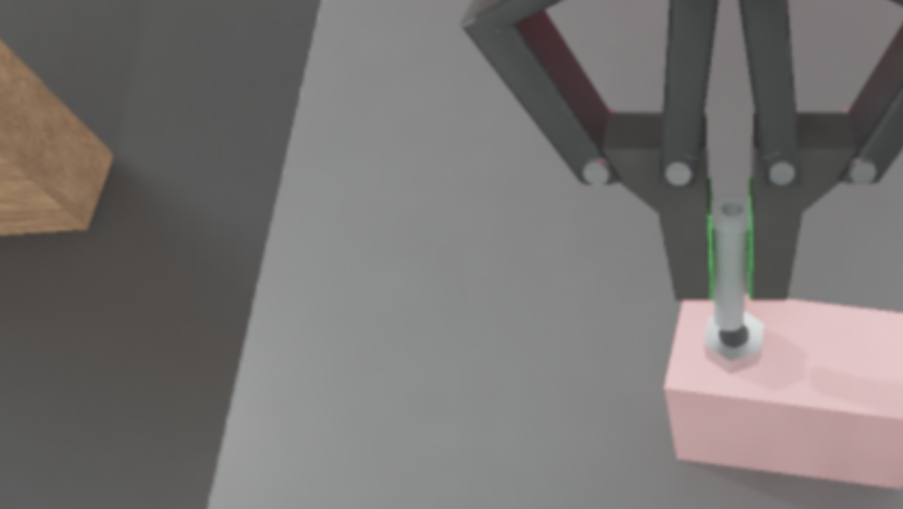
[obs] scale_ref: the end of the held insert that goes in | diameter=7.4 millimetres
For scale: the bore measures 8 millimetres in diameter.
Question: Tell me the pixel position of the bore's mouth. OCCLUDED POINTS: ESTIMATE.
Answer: [734, 333]
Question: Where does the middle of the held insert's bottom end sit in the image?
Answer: [728, 319]
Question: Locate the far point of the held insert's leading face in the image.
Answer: [728, 307]
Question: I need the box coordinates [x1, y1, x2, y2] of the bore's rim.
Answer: [718, 320, 750, 347]
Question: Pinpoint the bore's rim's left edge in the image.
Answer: [718, 334]
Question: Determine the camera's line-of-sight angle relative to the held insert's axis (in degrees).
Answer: 42°
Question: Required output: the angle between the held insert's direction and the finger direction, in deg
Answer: 7°
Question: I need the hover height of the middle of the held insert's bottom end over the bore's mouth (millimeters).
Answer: 7 mm
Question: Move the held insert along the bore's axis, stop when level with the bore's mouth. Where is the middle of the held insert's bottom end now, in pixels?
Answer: [729, 334]
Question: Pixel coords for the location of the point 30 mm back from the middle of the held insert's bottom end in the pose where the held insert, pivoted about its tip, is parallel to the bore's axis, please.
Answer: [727, 237]
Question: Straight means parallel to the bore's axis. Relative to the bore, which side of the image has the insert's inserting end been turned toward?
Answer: Left
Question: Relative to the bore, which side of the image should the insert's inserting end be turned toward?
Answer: Right
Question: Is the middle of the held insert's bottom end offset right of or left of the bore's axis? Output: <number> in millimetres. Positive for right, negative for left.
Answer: -1
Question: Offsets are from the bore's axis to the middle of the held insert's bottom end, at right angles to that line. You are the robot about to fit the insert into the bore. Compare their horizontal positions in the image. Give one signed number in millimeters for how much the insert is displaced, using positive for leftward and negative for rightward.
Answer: +1 mm
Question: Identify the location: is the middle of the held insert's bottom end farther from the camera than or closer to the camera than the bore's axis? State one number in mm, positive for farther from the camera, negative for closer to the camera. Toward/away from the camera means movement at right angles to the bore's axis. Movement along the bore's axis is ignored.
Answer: 0
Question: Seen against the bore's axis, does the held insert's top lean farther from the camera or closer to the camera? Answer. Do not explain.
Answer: farther
